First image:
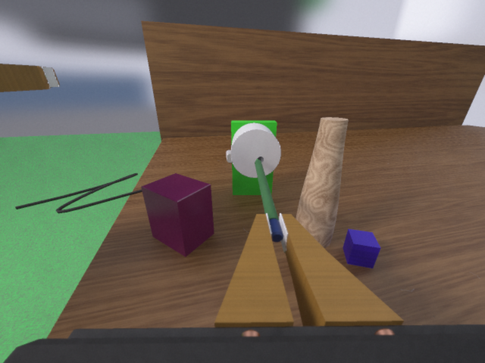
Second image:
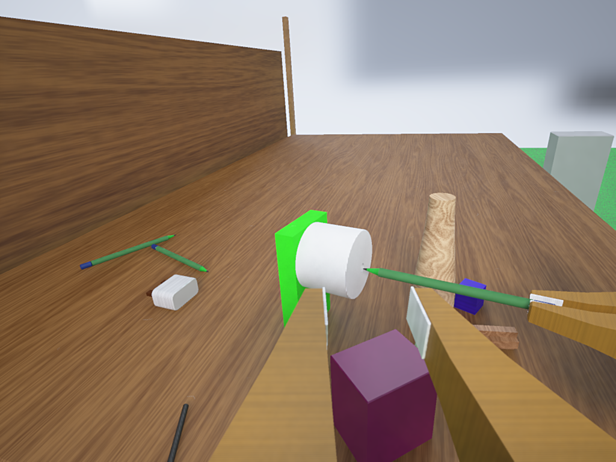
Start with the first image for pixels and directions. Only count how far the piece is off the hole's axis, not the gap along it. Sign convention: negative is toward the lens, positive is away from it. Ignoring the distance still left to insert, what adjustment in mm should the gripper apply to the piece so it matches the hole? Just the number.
3.1

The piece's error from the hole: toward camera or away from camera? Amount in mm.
Toward camera, 3.1 mm.

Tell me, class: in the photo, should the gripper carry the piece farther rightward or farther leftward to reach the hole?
It should carry it farther rightward.
